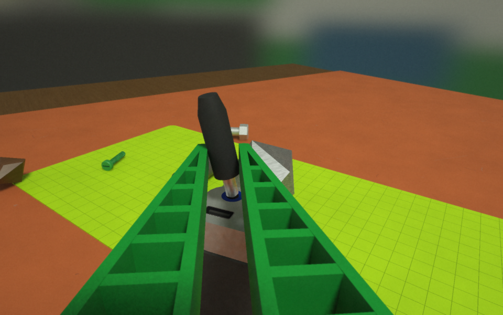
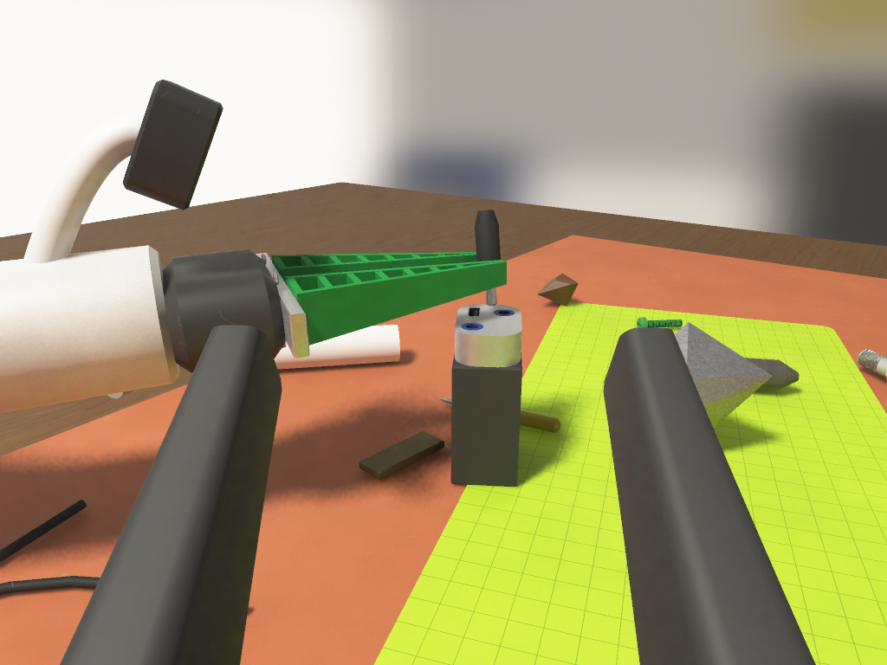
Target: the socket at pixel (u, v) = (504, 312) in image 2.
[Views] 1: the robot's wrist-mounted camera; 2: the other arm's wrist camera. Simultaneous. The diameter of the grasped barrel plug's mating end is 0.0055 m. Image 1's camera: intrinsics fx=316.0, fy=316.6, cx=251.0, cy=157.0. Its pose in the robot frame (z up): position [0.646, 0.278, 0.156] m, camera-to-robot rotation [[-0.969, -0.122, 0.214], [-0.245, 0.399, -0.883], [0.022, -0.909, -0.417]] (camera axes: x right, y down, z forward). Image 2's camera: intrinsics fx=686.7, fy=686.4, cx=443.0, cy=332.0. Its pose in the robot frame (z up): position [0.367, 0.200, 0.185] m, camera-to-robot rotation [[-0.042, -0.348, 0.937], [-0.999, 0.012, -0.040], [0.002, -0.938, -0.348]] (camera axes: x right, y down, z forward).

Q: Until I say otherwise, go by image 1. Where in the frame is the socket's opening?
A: x=232, y=195
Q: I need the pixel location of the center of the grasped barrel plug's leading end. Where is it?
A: x=232, y=194
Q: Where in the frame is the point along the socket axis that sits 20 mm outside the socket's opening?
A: x=232, y=156
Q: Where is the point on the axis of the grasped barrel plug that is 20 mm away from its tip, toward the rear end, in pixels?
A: x=222, y=154
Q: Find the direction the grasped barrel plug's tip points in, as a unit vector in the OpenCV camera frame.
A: [0.19, 0.89, 0.42]
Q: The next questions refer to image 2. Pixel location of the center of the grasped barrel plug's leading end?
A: x=491, y=305
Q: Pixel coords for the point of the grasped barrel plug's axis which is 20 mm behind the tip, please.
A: x=489, y=263
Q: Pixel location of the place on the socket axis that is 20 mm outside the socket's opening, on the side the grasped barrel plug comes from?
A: x=505, y=273
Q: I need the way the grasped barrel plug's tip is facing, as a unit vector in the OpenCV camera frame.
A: [0.07, 0.98, 0.16]
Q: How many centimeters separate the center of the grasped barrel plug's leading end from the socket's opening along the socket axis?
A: 0.46 cm
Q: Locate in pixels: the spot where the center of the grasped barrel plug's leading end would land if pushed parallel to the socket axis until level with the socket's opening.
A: x=491, y=314
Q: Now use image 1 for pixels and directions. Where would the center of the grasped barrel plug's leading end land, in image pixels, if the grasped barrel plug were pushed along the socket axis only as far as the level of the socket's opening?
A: x=232, y=203
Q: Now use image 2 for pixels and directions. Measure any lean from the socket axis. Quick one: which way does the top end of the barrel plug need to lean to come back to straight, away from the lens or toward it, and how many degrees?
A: Toward the lens, 10.9°
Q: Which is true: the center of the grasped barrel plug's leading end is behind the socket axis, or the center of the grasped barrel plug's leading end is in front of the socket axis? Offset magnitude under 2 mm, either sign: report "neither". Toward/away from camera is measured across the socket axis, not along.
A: in front
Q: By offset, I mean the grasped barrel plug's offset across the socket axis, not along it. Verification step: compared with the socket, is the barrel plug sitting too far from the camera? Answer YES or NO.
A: NO
